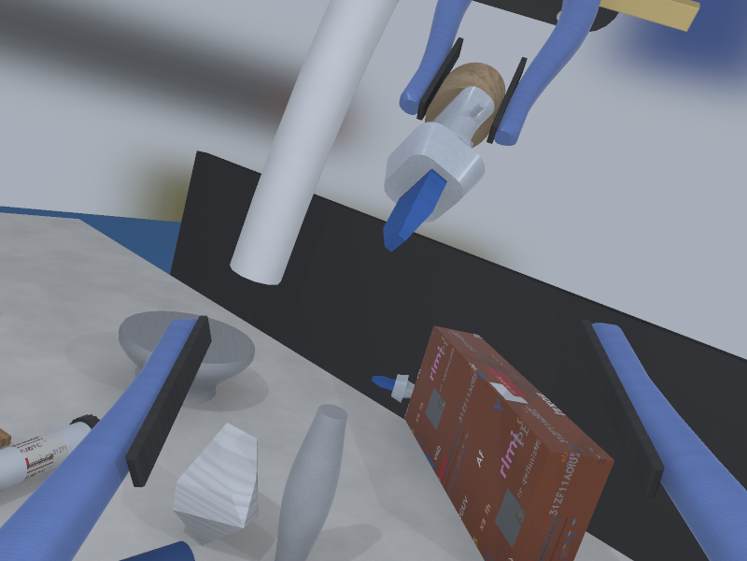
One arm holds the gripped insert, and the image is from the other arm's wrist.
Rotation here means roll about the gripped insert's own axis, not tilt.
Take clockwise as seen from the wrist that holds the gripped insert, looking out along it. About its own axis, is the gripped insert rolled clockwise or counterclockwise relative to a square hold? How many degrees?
counterclockwise, 27°

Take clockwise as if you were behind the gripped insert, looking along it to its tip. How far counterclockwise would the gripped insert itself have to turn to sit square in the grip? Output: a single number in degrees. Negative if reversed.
-27

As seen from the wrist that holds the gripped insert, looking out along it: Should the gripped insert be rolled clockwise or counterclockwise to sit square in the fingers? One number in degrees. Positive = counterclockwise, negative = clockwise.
-27

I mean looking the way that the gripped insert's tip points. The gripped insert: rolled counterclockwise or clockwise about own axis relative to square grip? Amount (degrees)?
counterclockwise, 27°
